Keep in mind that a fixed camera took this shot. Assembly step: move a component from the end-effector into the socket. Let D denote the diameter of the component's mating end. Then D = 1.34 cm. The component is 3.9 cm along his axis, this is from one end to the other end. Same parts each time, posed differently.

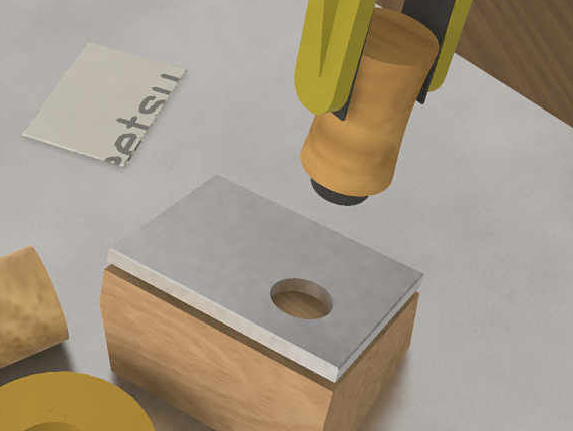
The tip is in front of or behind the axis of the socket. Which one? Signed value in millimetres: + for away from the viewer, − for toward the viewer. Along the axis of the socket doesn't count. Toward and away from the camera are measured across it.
+3.6
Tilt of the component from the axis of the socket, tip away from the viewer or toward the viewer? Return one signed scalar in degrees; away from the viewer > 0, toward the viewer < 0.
+7
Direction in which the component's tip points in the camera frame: [-0.20, 0.75, 0.62]
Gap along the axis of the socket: 29.0 mm

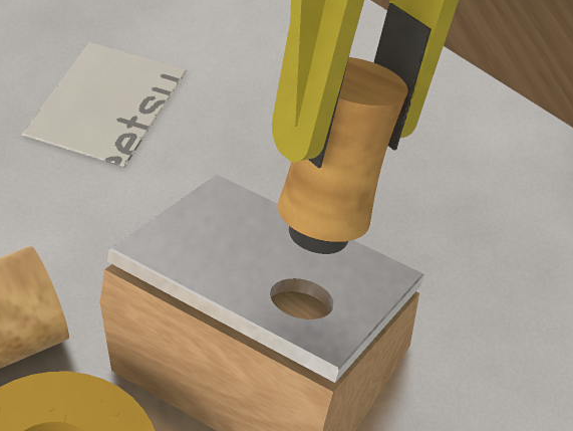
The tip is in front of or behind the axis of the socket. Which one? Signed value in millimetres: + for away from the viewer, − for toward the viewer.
0.0
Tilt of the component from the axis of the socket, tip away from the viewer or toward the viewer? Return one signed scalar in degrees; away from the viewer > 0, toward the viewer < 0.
0
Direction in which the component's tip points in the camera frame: [-0.18, 0.83, 0.53]
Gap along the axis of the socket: 17.3 mm

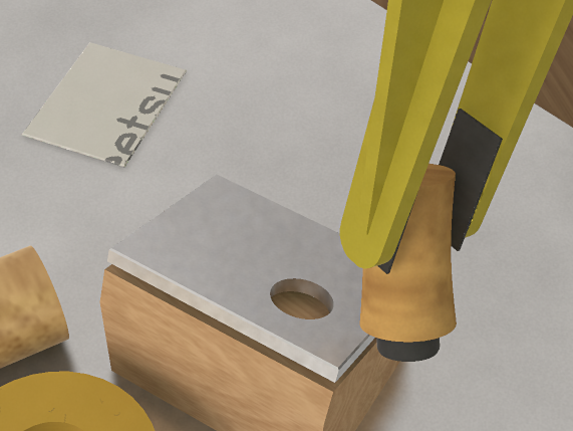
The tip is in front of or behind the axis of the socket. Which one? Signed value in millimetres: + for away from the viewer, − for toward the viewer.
-11.0
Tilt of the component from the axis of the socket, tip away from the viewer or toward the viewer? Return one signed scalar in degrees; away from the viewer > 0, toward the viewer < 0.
-14
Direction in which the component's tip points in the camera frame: [0.05, 0.96, 0.26]
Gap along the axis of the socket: 3.3 mm

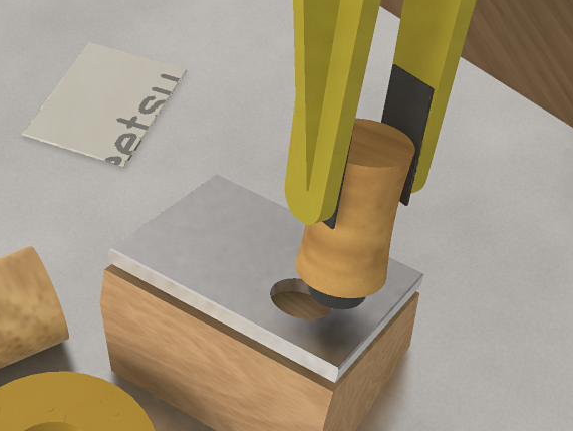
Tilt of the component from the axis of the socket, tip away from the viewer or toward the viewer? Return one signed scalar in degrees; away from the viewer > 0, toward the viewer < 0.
0
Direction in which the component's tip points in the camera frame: [-0.12, 0.84, 0.52]
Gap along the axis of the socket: 4.1 mm

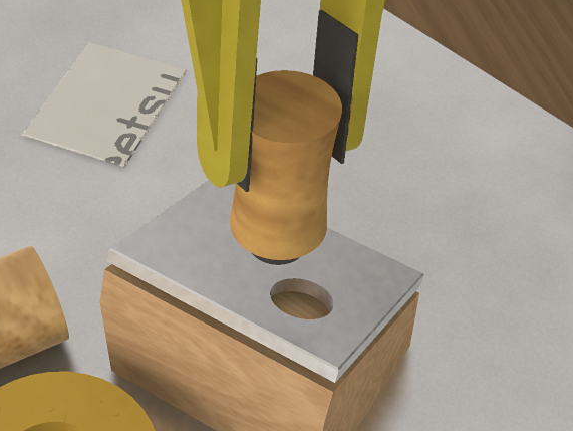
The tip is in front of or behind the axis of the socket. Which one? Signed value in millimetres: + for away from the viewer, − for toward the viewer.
-8.1
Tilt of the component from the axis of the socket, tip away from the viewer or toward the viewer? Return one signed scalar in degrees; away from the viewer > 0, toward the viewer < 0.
+15
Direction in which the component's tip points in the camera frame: [-0.04, 0.69, 0.72]
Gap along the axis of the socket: 18.8 mm

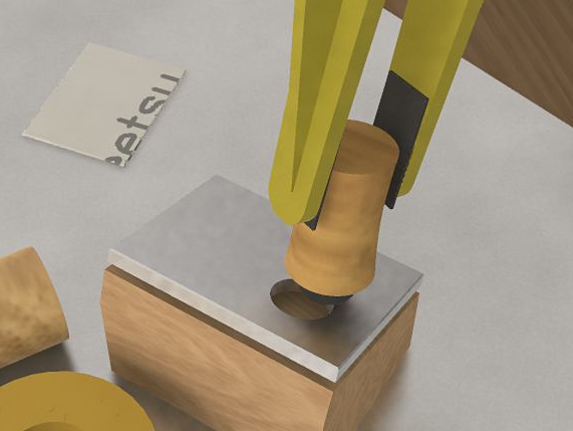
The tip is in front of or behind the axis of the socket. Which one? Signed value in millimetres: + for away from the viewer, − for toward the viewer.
+4.4
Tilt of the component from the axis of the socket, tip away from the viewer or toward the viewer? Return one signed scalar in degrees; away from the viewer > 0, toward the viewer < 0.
+5
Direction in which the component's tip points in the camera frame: [-0.10, 0.80, 0.59]
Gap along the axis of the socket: 1.9 mm

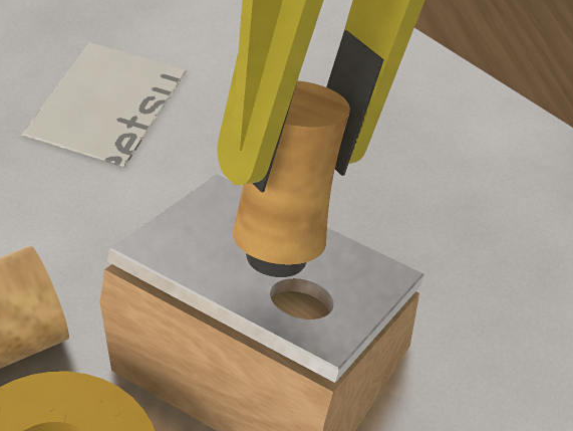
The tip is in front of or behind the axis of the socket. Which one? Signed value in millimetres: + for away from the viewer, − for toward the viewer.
-3.4
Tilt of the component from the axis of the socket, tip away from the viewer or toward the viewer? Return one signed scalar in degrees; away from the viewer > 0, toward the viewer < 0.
-1
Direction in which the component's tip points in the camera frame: [-0.12, 0.85, 0.51]
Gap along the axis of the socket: 10.9 mm

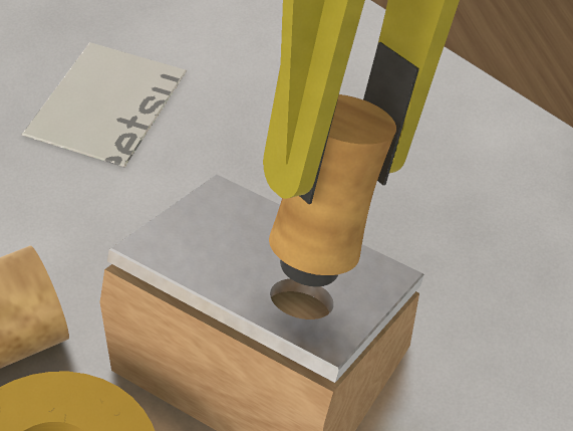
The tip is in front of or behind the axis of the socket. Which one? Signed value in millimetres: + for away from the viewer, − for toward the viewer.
+0.1
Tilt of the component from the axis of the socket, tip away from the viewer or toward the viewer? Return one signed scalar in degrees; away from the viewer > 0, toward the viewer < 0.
0
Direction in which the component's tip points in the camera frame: [-0.19, 0.83, 0.52]
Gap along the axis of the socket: 8.3 mm
